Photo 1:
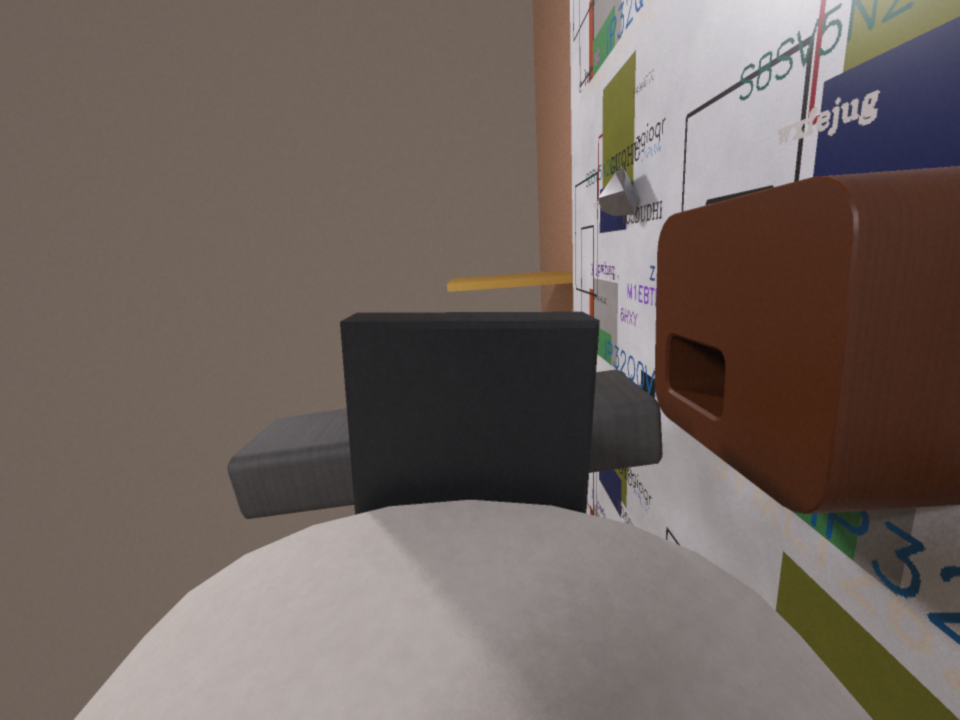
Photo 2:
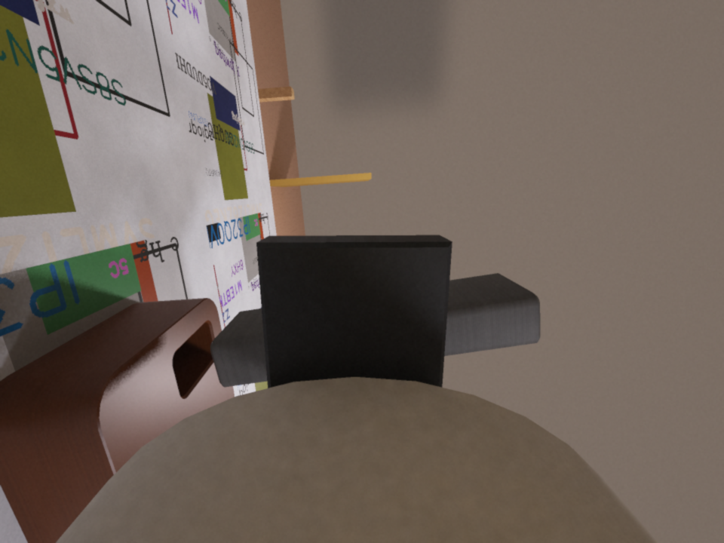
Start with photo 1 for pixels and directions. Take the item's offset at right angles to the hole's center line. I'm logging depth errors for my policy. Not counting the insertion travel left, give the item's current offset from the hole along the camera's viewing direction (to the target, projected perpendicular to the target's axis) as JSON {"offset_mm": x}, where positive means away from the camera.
{"offset_mm": -6}
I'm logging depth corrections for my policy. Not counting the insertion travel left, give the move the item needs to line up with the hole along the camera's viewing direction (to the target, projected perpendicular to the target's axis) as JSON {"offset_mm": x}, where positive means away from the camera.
{"offset_mm": 6}
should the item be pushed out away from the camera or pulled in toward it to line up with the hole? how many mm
pushed out away from the camera, 6 mm
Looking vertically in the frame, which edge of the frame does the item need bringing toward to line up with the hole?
The top edge
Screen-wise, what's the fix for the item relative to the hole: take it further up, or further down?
Take it further up on the screen.
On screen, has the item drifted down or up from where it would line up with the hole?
Down
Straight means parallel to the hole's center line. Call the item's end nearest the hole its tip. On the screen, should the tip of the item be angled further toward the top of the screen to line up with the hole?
No
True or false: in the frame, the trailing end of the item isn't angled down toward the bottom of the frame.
False
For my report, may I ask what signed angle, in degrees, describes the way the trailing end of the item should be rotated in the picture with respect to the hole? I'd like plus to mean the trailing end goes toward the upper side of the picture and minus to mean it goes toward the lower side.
+4°
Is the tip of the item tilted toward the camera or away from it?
toward
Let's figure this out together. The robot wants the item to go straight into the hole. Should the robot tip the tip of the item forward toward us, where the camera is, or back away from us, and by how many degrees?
Back away from us, 2 degrees.
